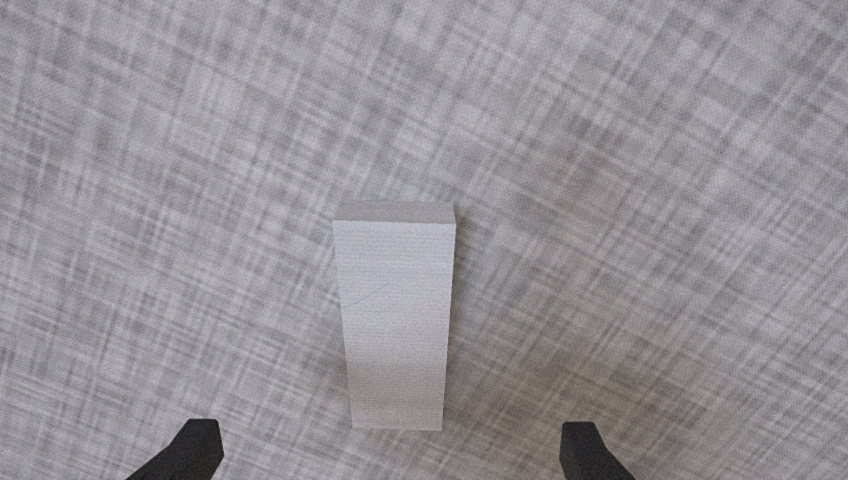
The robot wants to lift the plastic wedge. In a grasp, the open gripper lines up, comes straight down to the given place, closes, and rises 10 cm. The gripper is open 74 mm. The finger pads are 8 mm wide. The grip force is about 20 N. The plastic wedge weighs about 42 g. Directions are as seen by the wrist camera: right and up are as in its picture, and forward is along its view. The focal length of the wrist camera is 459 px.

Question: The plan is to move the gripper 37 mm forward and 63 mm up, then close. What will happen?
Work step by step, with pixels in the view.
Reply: Open fingertips: (277, 175) and (523, 173)
Their height above the table: 13 mm
Way in: clear.
Between the pads: nothing. They close 7 mm to the side of it.
Answer: The fingers miss it, and close on air.

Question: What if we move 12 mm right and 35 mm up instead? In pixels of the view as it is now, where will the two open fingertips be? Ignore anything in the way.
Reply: (278, 277) and (617, 277)

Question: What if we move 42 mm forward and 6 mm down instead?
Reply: (281, 401) and (519, 402)

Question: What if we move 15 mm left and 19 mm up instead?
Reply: (154, 349) and (490, 350)

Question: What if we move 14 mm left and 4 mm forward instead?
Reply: (170, 430) and (494, 433)
